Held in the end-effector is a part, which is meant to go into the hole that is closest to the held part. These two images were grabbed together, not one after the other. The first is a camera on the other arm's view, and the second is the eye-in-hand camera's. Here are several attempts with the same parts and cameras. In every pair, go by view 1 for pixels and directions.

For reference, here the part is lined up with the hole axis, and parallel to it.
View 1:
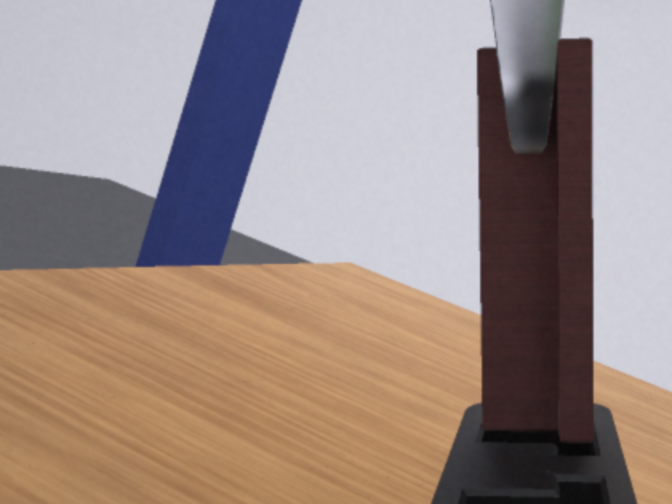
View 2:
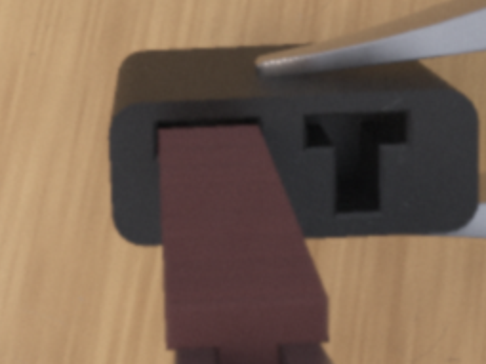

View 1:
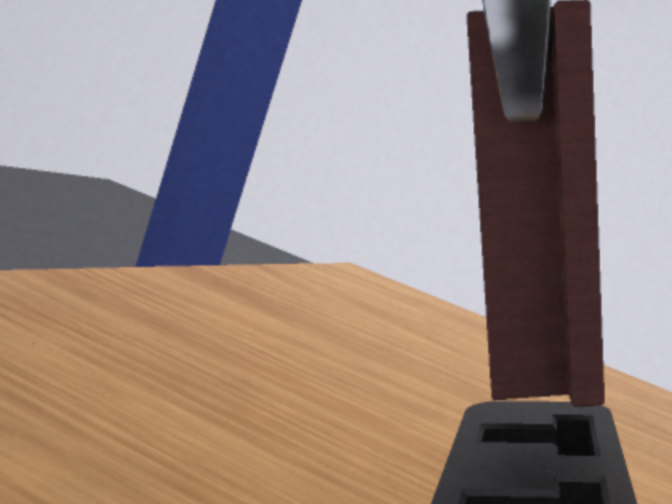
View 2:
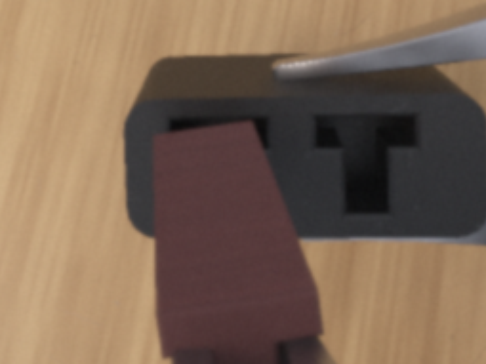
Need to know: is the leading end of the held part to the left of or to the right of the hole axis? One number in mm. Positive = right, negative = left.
1.4
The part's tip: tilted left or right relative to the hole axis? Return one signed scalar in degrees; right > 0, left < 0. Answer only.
2
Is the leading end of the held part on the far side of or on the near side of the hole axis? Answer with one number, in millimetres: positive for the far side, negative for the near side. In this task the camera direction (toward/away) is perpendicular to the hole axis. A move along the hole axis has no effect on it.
2.2
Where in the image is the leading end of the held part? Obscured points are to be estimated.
(543, 389)

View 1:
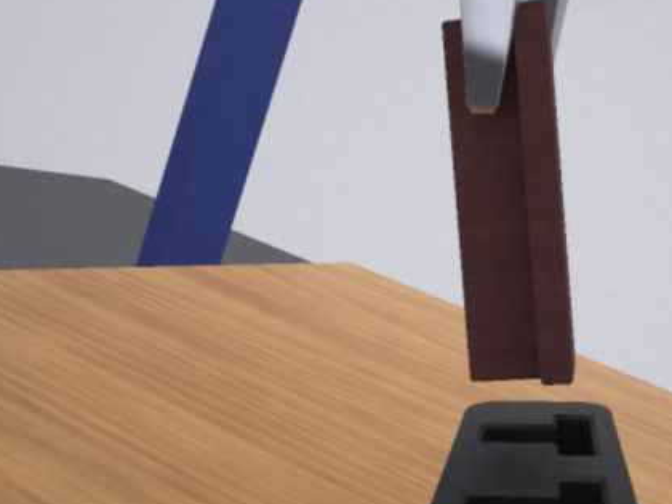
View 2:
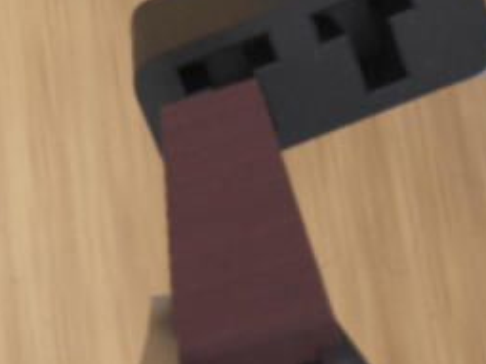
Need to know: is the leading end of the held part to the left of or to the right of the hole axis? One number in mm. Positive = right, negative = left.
-2.8
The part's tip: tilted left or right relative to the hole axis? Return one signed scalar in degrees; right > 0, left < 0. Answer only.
4
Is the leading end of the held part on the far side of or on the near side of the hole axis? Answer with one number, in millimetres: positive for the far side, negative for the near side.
6.7
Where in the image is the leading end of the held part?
(523, 375)
